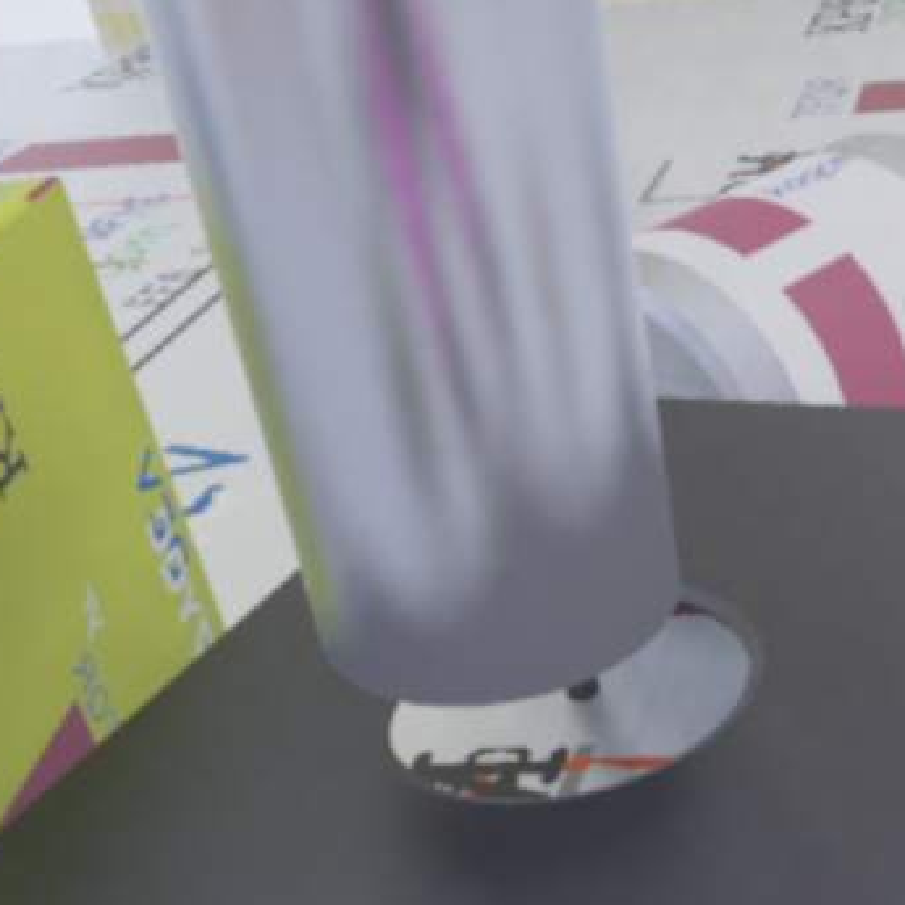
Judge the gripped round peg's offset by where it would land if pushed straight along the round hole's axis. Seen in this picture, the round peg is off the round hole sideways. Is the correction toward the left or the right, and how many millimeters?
Toward the right, 4.0 mm
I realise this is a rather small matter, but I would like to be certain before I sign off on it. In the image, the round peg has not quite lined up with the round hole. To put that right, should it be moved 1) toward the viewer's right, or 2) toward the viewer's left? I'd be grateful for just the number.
1
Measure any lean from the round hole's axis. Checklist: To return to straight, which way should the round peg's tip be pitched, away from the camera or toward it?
The tip should be pitched 3° toward the camera.
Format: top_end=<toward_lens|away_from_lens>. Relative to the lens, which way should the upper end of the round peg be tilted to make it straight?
top_end=away_from_lens
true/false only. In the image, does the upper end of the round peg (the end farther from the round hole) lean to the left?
false
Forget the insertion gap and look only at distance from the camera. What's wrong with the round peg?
Too close to the camera.
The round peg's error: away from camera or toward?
Toward the camera.
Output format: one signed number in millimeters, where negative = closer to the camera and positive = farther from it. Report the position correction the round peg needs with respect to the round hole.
2.1
